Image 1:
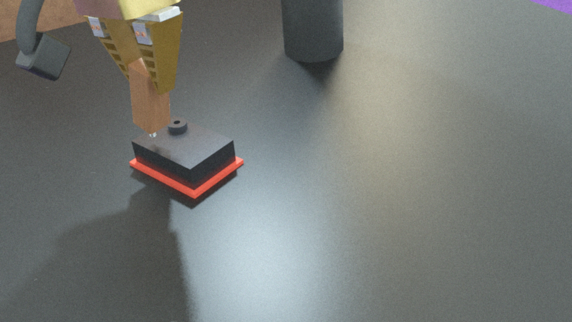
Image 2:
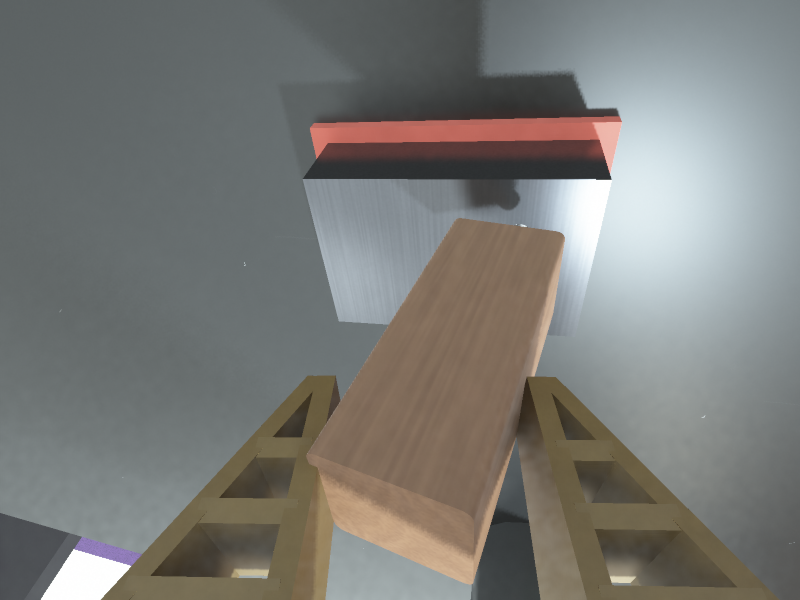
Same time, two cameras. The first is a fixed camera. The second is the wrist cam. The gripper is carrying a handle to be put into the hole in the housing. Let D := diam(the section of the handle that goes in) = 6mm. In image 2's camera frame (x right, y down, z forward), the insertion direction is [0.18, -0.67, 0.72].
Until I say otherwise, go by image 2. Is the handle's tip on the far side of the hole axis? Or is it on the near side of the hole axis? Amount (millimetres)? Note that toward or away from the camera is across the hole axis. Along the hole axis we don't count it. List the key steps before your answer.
Image 2: tip at (520, 233), hole at (511, 313)
Image 1: tip at (152, 135), hole at (176, 122)
Let g be the gap along the axis, d the offset away from image 2's camera, and s the offset to the right in image 2
s ≈ 2.3 mm
In image 2 it looks -21.1 mm out along the axis: 0.69 g + 0.73 d - 0.01 s = -21.1
In image 1 it looks -24.3 mm across the axis (right is positive): 0.76 d - 0.65 s = -24.3
Solving: g = 1.2 mm, d = -30.0 mm
=> 30.0 mm to the near side
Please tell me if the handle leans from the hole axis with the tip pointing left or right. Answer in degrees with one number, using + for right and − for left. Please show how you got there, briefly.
Tip at (520, 233)
50 mm back along its center line: (458, 372)
If it were straight, that would be at (521, 386)
The difference has a component of 62.7 px left
At about 5.47 px/mm, that's 62.7 / 5.47 = 11.5 mm
Its tail end leans asin(11.5 / 50) = 13° that way, so its tip points right
=> 13
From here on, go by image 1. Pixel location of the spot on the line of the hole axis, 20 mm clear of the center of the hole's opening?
(173, 104)
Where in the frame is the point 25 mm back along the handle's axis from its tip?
(151, 115)
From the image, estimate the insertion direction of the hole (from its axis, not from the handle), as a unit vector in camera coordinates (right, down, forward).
[0.06, 0.81, 0.58]
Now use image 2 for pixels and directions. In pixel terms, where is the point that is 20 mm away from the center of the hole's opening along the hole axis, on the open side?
(510, 363)
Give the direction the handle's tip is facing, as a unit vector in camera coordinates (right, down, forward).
[0.40, -0.63, 0.66]
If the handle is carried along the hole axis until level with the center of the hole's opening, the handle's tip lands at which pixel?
(520, 230)
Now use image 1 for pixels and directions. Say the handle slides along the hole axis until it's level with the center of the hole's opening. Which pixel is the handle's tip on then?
(153, 136)
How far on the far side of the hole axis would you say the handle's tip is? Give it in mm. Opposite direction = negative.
-17.4
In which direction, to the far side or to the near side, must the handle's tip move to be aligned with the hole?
Far side
